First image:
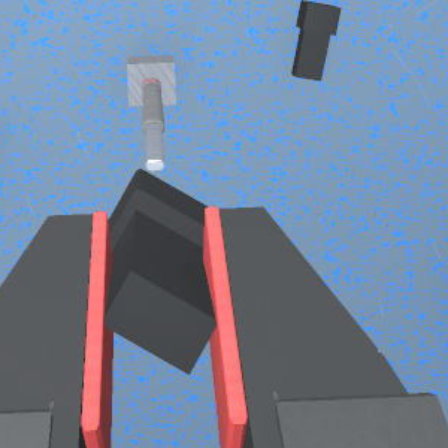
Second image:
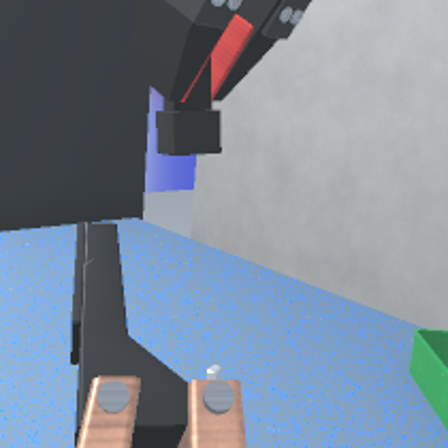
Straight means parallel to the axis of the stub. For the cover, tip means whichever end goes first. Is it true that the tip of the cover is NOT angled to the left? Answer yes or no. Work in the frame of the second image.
yes
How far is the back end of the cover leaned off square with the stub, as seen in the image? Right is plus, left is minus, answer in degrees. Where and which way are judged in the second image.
-6°
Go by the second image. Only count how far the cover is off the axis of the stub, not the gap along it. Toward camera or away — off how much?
7.5 mm away from the camera.
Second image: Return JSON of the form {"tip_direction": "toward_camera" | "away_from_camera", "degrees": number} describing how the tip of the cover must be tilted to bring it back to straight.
{"tip_direction": "away_from_camera", "degrees": 3}
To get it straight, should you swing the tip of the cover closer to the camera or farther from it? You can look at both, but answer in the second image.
farther
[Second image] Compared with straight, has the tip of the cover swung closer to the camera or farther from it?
closer
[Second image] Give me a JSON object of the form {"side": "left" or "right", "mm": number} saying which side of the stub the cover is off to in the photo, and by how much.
{"side": "left", "mm": 13.0}
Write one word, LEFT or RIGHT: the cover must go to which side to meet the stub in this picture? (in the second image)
RIGHT
